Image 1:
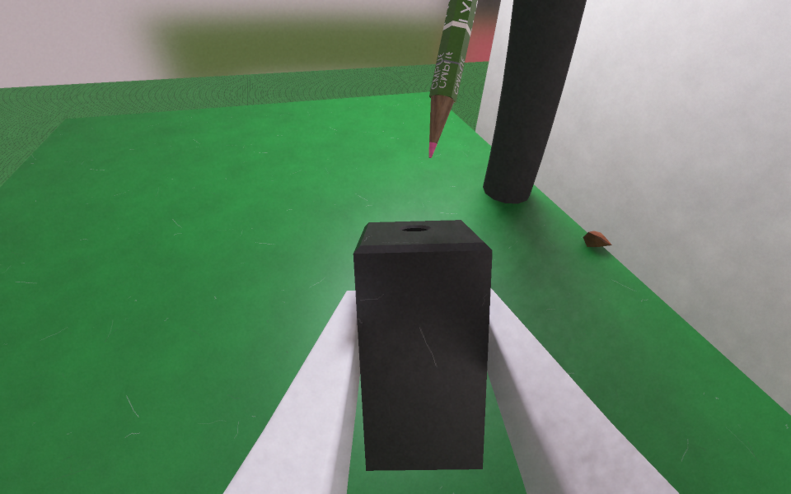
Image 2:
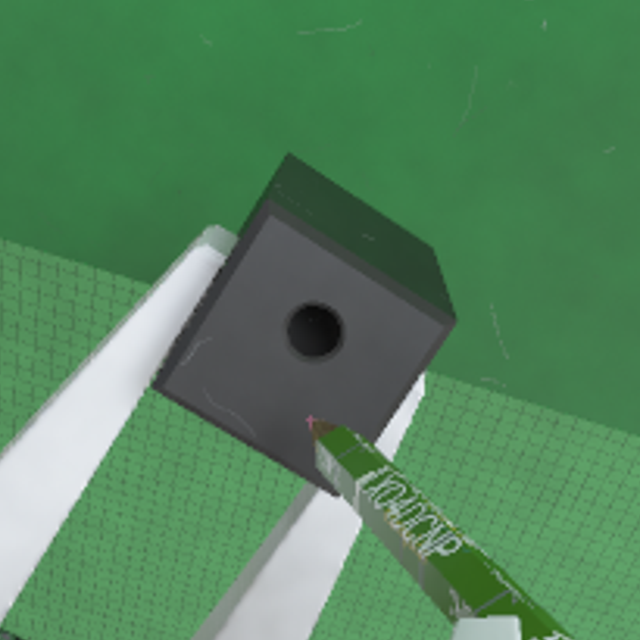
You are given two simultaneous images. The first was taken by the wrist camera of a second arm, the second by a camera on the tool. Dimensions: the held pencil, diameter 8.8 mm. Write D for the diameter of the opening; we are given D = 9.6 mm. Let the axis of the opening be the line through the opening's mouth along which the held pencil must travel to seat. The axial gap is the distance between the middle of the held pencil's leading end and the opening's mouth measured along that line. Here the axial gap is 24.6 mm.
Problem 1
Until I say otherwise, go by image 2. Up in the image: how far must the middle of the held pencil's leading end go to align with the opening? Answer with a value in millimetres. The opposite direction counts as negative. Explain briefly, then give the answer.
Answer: Leading end at (310, 419), opening at (313, 332)
Gap along the axis ≈ 24.6 mm
Pushed straight in, it lands at (314, 380)
Its miss has a component of 47.7 px down in the image
Scale that way ≈ 5.35 px/mm
Offset = 47.7 / 5.35 = 8.9 mm
=> +8.9
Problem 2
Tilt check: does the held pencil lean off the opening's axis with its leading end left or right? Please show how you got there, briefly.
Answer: Leading end at (310, 419)
50 mm back along its center line: (406, 520)
If it were straight, that would be at (299, 531)
The difference has a component of 107.3 px right
At about 7.62 px/mm, that's 107.3 / 7.62 = 14.1 mm
Its tail end leans asin(14.1 / 50) = 16° that way, so its leading end points left
=> left
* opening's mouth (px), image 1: (414, 228)
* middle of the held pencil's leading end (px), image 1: (430, 157)
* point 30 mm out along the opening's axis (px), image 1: (413, 141)
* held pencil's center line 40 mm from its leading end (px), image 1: (457, 30)
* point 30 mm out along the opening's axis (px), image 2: (308, 376)
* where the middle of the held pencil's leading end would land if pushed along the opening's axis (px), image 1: (430, 232)
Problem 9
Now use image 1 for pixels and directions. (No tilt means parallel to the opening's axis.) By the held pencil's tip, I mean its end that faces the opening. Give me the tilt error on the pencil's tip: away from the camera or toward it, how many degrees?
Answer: Toward the camera, 11°
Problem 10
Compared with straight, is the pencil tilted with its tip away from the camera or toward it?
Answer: It's tilted with its tip toward the camera.
